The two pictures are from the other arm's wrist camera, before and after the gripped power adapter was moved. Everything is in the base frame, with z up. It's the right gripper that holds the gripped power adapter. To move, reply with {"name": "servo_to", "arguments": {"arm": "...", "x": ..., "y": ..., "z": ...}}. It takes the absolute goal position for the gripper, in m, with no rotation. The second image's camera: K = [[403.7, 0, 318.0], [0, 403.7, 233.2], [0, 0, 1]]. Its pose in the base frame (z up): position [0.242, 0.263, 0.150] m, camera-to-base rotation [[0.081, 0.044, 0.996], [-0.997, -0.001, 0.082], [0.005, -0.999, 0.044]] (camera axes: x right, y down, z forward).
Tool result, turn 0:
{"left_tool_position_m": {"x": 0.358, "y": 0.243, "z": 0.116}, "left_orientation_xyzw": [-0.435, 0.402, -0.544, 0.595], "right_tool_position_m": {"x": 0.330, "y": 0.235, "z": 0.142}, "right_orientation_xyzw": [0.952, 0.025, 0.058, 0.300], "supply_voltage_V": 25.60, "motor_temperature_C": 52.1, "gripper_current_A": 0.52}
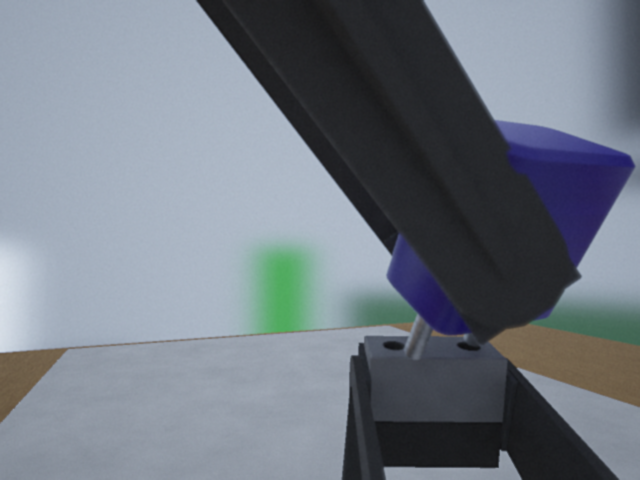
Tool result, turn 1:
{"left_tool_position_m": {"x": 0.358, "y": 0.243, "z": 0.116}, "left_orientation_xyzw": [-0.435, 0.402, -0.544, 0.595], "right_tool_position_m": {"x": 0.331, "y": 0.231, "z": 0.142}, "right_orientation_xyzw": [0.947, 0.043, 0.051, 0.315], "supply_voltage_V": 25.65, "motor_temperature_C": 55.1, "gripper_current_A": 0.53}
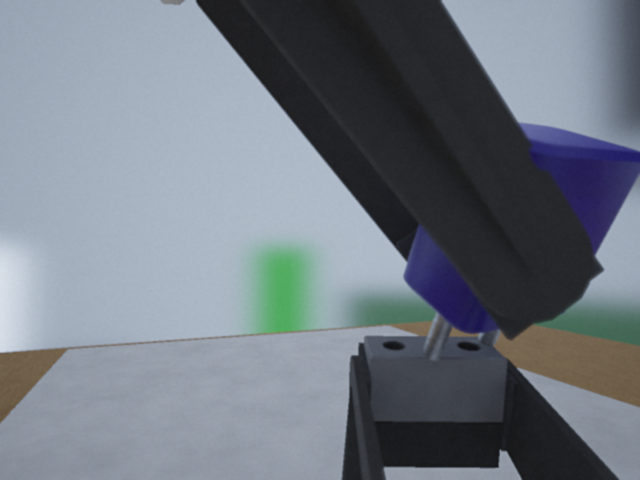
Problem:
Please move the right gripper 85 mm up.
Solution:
{"name": "servo_to", "arguments": {"arm": "right", "x": 0.331, "y": 0.231, "z": 0.227}}
